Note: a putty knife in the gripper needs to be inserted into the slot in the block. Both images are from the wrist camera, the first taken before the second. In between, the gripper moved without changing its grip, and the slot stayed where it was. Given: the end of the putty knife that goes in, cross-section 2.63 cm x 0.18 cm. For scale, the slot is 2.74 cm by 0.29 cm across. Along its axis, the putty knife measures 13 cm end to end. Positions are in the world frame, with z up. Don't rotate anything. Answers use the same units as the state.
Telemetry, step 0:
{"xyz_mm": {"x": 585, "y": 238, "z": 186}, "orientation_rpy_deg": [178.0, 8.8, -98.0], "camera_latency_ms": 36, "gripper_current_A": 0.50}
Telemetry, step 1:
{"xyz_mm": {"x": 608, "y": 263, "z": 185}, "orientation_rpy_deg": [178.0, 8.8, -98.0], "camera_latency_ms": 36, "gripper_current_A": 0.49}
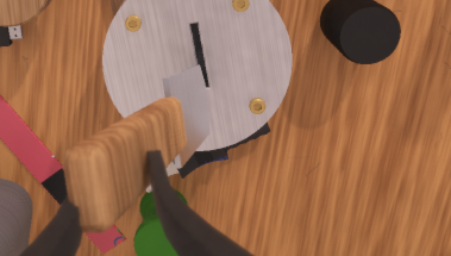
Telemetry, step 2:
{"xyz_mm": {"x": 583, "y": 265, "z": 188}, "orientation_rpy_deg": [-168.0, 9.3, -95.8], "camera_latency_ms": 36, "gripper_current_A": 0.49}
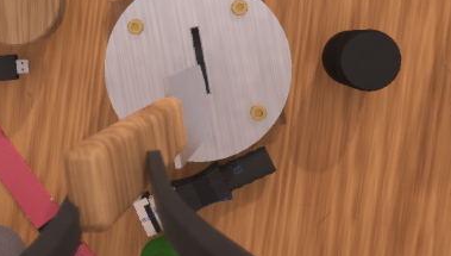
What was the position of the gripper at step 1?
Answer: {"x": 608, "y": 263, "z": 185}
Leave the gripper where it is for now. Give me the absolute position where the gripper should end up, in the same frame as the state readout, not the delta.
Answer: {"x": 583, "y": 265, "z": 188}
